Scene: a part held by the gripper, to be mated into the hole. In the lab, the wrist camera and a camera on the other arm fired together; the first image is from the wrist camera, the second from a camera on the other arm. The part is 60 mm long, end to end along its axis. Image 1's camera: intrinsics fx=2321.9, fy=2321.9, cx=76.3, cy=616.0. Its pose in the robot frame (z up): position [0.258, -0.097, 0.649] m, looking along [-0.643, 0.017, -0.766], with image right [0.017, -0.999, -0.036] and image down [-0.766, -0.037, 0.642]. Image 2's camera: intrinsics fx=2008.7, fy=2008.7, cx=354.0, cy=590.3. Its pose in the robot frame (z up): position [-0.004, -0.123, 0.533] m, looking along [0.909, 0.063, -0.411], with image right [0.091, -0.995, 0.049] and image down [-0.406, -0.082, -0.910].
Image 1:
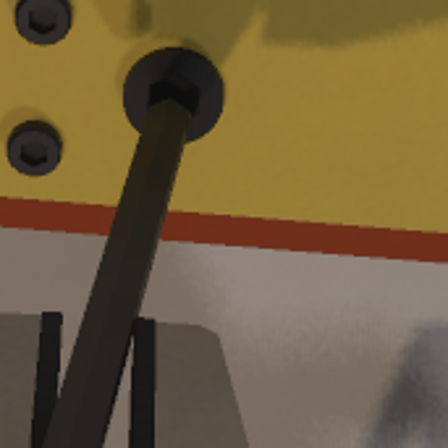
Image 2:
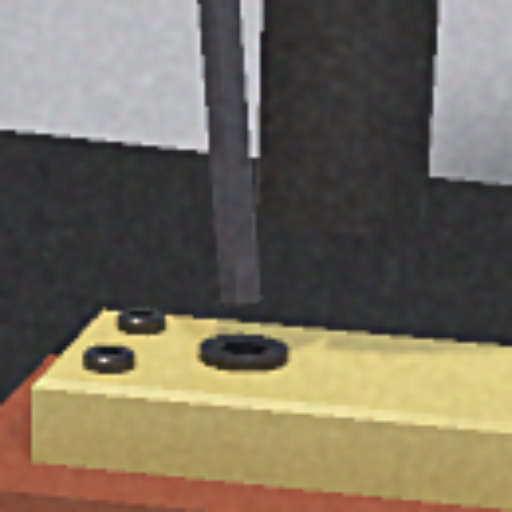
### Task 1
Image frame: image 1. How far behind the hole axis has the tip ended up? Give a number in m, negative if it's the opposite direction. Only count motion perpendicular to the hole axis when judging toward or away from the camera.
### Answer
-0.0004

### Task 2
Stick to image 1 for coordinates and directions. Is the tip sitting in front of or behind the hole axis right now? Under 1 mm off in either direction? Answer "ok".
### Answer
ok

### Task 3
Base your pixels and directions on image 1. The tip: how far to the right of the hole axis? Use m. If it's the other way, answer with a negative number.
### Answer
-0.0004

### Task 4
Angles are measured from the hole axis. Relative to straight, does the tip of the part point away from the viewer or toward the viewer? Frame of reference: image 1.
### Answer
away

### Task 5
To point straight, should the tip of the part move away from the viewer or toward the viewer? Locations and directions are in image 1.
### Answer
toward

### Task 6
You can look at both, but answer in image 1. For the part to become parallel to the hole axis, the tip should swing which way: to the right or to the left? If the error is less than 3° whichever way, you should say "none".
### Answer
left
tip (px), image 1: (168, 119)
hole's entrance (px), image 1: (173, 100)
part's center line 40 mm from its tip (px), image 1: (99, 358)
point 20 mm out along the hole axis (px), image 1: (172, 226)
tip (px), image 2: (241, 303)
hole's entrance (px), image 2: (243, 347)
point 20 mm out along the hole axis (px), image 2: (249, 124)
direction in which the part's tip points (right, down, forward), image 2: [0.05, 0.94, 0.32]
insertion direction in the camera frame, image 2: [-0.05, 0.91, 0.41]
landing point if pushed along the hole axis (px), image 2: (240, 345)
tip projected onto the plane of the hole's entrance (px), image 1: (168, 96)

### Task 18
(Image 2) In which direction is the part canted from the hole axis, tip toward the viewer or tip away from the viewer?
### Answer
toward

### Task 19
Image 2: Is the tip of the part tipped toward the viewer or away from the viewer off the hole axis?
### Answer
toward

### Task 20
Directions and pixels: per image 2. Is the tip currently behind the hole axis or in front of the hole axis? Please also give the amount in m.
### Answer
behind, 0.0004 m
